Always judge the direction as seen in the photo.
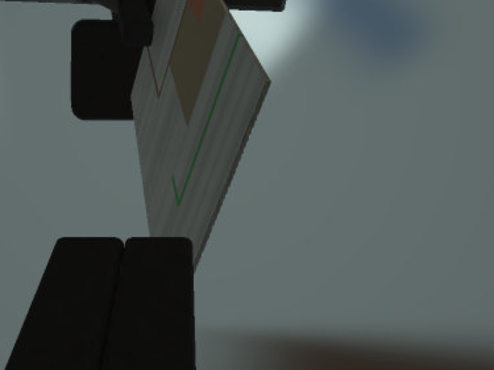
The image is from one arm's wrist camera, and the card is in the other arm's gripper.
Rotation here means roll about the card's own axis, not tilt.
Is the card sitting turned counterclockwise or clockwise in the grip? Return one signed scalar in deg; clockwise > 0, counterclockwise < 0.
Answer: 9
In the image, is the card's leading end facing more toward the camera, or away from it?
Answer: Toward
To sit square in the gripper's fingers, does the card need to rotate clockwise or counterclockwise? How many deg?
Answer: Counterclockwise, 9°
